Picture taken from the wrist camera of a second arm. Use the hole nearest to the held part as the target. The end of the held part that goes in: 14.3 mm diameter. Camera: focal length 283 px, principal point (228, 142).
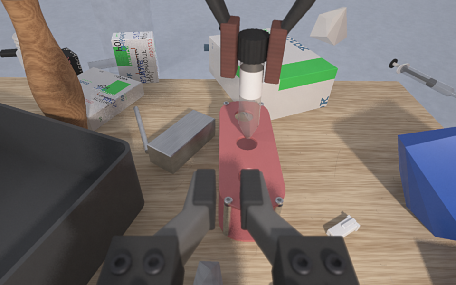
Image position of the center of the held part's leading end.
(247, 137)

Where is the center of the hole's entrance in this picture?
(246, 142)

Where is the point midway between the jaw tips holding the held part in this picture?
(250, 75)

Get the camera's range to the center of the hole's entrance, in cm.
20.1 cm

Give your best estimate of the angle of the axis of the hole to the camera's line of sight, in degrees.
49

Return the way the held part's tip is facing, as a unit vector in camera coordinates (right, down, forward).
[0.00, 0.74, 0.67]

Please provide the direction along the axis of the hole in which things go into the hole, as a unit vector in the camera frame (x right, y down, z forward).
[-0.03, 0.75, 0.66]

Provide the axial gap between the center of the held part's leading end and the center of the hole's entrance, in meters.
0.0004

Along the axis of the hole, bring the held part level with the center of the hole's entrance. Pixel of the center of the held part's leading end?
(247, 137)

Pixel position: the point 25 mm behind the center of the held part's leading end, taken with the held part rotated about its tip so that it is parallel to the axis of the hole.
(250, 108)

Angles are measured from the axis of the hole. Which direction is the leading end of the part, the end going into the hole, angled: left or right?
right

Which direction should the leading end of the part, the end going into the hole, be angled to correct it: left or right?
left

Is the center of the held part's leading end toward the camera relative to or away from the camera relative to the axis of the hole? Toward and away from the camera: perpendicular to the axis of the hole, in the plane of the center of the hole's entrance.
away
